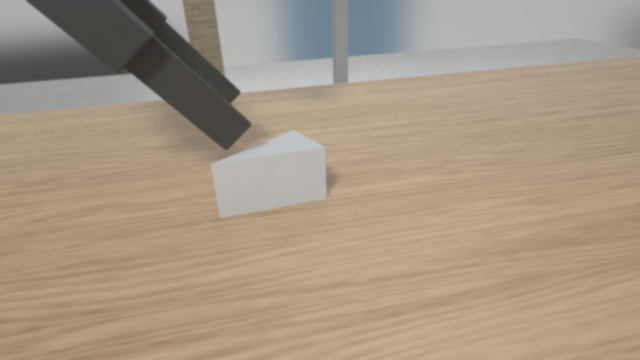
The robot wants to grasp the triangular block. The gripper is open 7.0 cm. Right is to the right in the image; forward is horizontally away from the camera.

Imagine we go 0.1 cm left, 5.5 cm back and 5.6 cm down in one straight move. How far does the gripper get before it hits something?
About 0.9 cm
